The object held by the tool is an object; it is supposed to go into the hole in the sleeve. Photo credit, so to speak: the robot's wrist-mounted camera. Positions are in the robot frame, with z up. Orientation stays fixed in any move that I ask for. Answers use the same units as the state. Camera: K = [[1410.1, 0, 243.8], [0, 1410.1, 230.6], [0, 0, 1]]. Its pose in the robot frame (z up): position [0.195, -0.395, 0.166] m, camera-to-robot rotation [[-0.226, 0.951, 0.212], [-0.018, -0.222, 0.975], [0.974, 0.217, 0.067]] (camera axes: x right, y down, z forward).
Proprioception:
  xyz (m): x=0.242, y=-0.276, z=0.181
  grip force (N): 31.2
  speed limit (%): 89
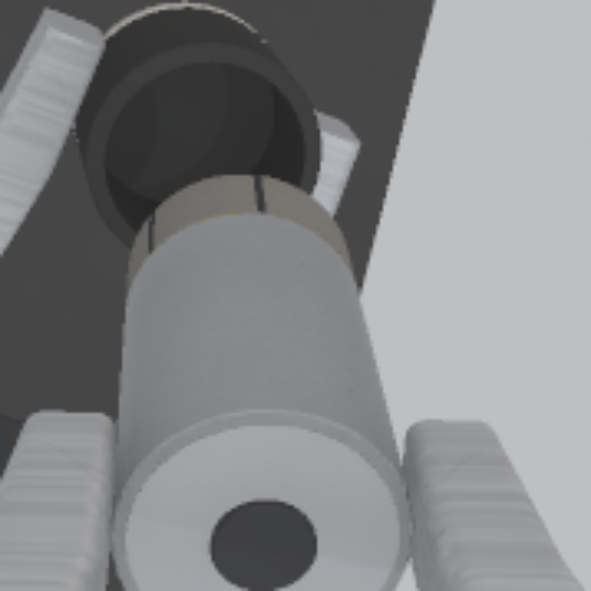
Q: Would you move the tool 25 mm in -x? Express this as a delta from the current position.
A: x=-0.025, y=0.000, z=0.000

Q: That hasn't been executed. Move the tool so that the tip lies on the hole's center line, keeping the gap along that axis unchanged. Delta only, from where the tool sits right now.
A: x=-0.006, y=-0.001, z=-0.002

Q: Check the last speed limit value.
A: 89%
